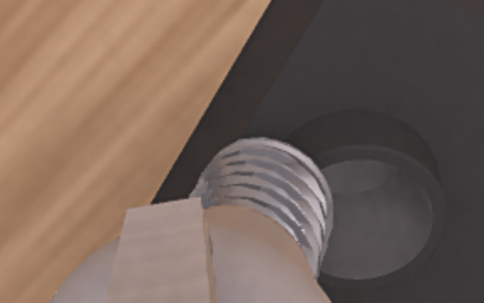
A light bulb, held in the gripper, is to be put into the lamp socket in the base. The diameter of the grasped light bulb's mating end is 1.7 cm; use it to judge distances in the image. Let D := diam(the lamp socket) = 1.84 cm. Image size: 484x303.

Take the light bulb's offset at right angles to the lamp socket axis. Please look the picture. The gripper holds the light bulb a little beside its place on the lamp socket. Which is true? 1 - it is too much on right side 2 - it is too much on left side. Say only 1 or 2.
2
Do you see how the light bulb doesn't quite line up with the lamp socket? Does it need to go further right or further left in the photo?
It needs to go further right.
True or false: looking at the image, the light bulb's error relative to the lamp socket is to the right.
False
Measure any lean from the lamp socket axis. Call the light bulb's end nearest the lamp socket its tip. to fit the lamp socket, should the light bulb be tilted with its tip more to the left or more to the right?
left
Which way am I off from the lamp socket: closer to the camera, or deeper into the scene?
Closer to the camera.
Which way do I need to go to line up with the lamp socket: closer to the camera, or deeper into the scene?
Deeper into the scene.
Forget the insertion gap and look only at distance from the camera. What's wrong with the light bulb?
Too close to the camera.
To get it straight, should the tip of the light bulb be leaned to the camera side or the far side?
Lean it 9° to the camera side.
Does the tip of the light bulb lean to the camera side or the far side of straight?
It leans to the far side, by 9°.
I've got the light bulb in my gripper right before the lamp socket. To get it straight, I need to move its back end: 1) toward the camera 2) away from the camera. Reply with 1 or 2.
2
